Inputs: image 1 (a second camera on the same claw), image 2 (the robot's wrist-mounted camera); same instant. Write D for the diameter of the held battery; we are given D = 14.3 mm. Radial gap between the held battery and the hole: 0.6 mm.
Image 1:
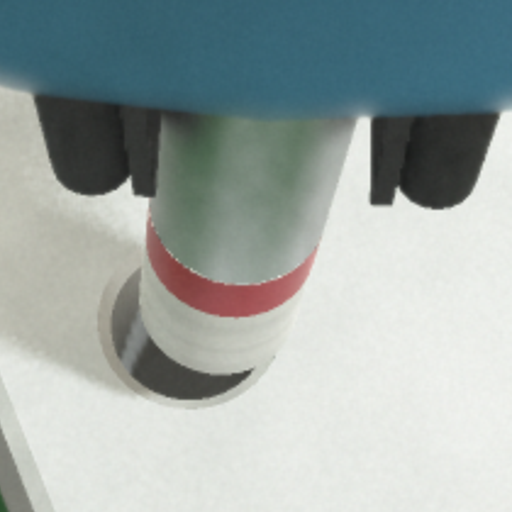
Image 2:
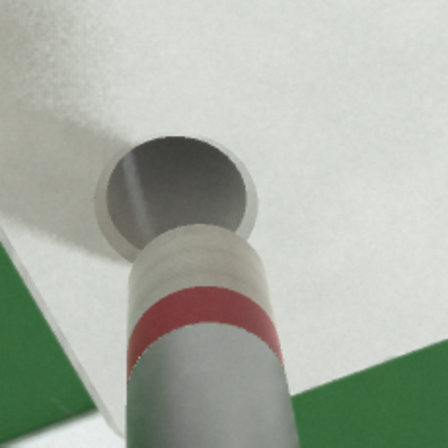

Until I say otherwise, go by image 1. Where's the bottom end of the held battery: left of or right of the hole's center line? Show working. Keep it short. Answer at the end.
Tip at [218, 302], hole at [190, 319]
Gap along the axis ≈ 11.7 mm
Pushed straight in, it lands at [217, 343]
Its miss has a component of 27.2 px right
Scale that way ≈ 10.33 px/mm
Offset = 27.2 / 10.33 = 2.6 mm
=> right
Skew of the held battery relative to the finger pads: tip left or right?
left
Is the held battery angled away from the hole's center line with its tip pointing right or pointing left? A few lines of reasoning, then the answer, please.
Tip at [218, 302]
20 mm back along its center line: [239, 196]
If it were straight, that would be at [220, 217]
The difference has a component of 19.8 px right
At about 12.64 px/mm, that's 19.8 / 12.64 = 1.6 mm
Its tail end leans asin(1.6 / 20) = 5° that way, so its tip points left
=> left
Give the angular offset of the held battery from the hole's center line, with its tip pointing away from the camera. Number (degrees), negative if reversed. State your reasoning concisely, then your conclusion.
If it were straight, the held battery would be seen about 20° from end-on
It's seen about 25° from end-on
Its tail end leans 25 - 20 = 5° farther from the camera, so its tip points closer to the camera
=> -5
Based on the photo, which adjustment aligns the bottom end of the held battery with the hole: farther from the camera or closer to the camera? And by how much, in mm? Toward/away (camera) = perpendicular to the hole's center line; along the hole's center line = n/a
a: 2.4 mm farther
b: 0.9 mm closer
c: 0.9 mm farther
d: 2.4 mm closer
a
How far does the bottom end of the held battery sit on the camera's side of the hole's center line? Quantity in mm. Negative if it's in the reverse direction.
2.4
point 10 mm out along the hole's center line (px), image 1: [189, 283]
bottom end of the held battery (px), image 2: [197, 286]
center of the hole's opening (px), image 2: [175, 204]
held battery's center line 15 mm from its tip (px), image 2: [205, 371]
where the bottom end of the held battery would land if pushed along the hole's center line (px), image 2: [200, 223]
